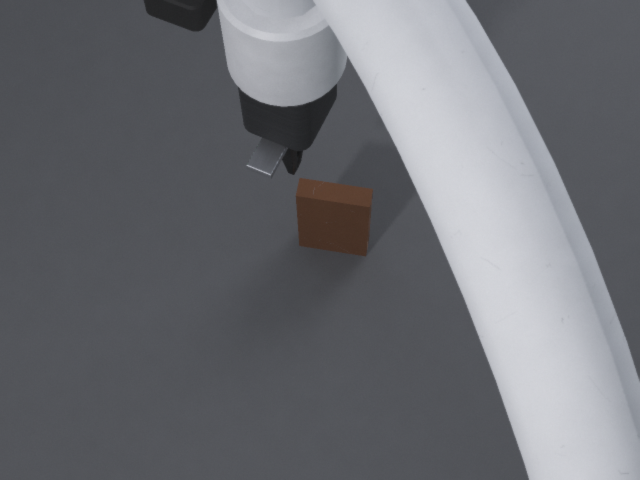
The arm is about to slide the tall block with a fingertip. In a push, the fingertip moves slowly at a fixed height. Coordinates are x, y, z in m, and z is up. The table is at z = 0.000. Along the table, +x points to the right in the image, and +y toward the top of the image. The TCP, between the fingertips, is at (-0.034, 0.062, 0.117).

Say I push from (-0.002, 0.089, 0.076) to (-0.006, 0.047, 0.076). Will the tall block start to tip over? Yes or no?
Yes
